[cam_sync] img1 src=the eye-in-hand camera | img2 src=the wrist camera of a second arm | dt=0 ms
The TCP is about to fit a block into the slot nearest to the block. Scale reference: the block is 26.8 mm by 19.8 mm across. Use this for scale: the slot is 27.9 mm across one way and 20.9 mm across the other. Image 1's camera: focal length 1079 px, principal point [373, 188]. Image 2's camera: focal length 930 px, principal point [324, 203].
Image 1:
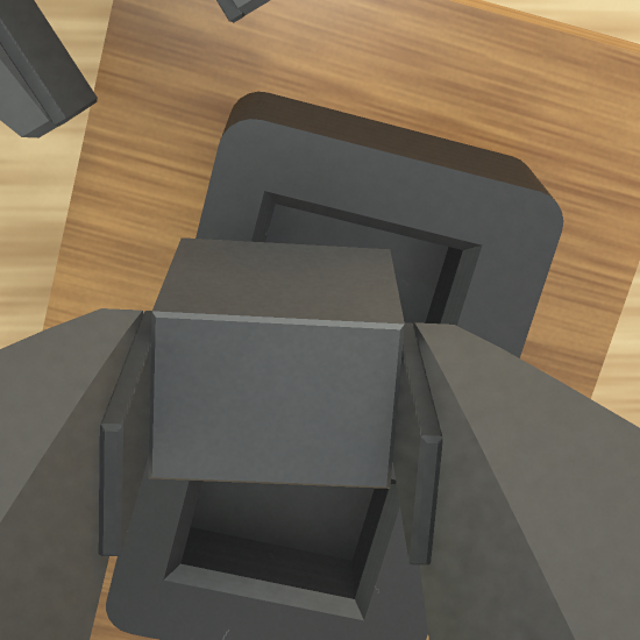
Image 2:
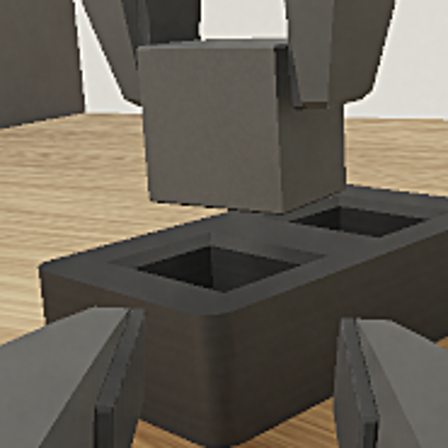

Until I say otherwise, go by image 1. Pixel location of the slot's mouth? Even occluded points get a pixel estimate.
[351, 298]
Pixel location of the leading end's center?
[282, 313]
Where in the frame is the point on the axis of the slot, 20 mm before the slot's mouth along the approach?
[357, 355]
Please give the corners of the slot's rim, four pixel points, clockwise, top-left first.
[274, 207], [464, 254], [424, 385], [239, 342]
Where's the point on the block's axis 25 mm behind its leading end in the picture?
[274, 400]
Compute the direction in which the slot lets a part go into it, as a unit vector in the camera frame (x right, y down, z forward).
[-0.06, -0.26, 0.96]
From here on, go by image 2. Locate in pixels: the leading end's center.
[248, 196]
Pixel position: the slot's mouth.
[216, 258]
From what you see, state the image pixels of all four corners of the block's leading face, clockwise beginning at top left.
[153, 202], [221, 181], [342, 191], [281, 215]
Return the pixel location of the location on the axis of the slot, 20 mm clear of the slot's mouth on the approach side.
[207, 148]
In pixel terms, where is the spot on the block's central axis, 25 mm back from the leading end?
[239, 47]
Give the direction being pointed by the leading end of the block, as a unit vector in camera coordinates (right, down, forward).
[0.04, 0.97, 0.22]
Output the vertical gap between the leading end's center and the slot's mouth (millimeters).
12.6 mm
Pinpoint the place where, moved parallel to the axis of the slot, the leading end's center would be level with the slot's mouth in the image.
[253, 268]
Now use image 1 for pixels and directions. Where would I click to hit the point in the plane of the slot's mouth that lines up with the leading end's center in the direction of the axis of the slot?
[284, 281]
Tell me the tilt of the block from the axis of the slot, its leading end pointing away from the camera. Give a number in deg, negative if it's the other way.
-0.3
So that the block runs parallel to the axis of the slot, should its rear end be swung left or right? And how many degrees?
Right, 0.5°
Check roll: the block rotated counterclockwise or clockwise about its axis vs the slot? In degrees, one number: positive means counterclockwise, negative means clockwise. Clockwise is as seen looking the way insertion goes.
11.2
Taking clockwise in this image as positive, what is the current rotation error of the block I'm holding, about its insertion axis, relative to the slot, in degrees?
-11.2°
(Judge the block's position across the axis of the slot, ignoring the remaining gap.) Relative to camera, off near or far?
Near
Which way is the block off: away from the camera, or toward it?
toward
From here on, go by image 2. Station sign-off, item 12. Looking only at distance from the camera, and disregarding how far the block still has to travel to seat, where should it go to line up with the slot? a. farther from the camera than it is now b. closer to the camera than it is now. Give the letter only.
a
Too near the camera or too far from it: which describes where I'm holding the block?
Too near the camera.
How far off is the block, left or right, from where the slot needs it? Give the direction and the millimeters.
6.4 mm right
